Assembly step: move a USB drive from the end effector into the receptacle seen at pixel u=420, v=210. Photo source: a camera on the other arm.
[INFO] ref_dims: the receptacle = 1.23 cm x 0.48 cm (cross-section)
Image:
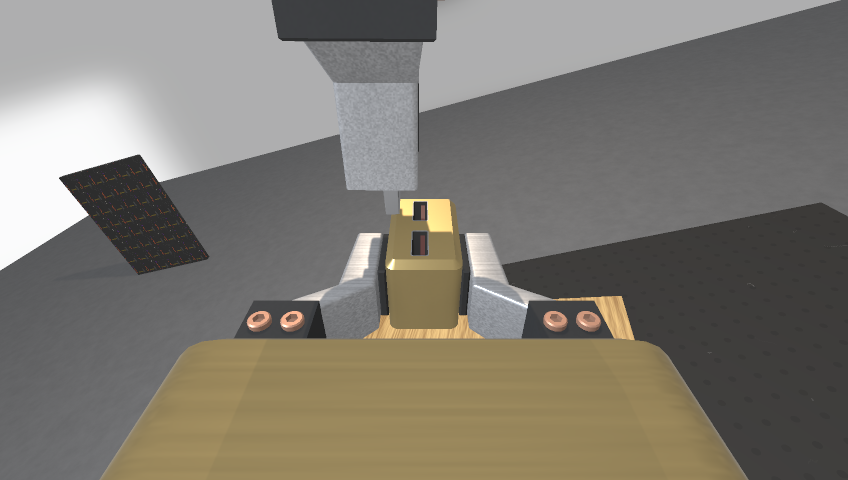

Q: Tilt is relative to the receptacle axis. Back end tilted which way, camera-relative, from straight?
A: Toward the camera.
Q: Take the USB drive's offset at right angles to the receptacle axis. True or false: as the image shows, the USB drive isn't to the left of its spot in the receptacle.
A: False
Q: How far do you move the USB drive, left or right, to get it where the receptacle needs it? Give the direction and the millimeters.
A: 9.1 mm right
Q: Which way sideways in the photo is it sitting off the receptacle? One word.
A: left
